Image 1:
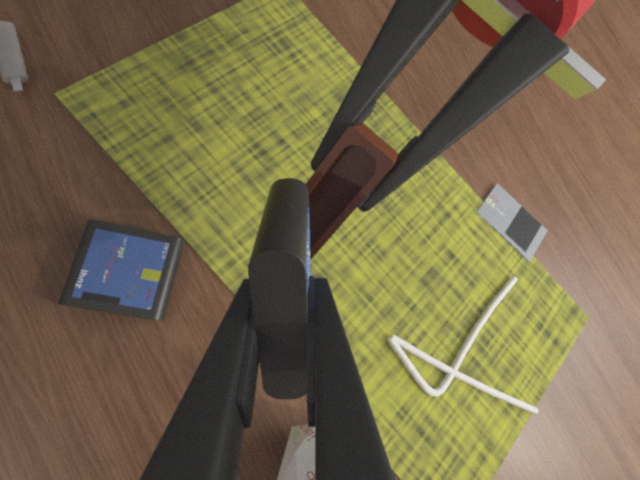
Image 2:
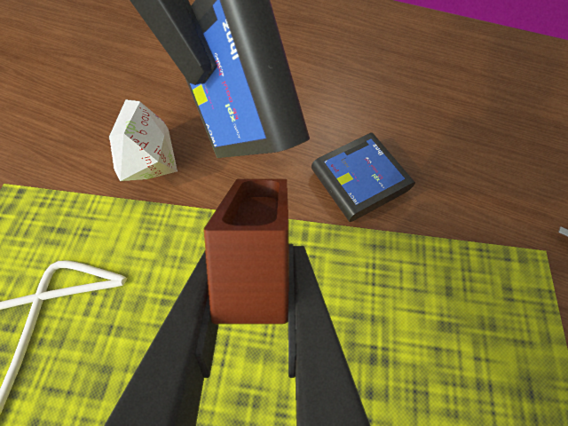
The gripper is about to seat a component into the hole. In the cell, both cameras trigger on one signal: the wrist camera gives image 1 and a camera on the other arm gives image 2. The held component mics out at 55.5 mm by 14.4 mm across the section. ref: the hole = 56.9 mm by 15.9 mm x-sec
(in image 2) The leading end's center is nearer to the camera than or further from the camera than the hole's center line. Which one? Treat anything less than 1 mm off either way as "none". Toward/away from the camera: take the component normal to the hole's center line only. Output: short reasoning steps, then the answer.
Image 2: leading end at [256, 149], hole at [255, 197]
Image 1: leading end at [291, 244], hole at [323, 204]
Let g be the gap along the axis, d the offset away from image 2's camera, and s the offset to the right in image 2
s ≈ 0.8 mm
In image 2 it looks 18.7 mm out along the axis: 0.96 g + 0.27 d = 18.7
In image 1 it looks 20.1 mm out along the axis: 0.35 g + 0.92 d + 0.15 s = 20.1
Solving: g = 15.0 mm, d = 16.0 mm
Answer: Further
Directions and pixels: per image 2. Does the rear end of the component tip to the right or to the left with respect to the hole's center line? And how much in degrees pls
Left, 18 degrees
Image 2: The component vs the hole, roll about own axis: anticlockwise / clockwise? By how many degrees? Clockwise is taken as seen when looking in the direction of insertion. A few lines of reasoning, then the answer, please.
Across its leading end, its midline runs from [241, 155] to [271, 143]
Matched to the hole, that would run from [239, 155] to [274, 143]
So it's rolled about 37° anticlockwise
Answer: Anticlockwise, 37 degrees
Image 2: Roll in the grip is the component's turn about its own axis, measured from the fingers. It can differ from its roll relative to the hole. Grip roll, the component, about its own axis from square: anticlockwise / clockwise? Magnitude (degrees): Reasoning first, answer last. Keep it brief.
Across its leading end, its midline runs from [241, 155] to [271, 143]
Square in the fingers, that would run from [241, 155] to [271, 143]
So it's rolled about 0°
Answer: 0 degrees
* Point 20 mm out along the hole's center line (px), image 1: [310, 218]
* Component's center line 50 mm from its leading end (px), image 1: [281, 335]
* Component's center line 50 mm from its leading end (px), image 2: [207, 6]
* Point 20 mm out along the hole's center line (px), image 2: [254, 140]
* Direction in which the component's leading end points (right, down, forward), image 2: [0.31, 0.89, 0.33]
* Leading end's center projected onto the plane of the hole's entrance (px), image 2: [257, 187]
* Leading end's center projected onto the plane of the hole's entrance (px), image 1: [302, 232]
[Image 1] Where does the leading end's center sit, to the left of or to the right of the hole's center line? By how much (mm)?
Left, 9.3 mm
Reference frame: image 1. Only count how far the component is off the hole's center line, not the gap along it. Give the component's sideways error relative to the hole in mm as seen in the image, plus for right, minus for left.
-9.3 mm
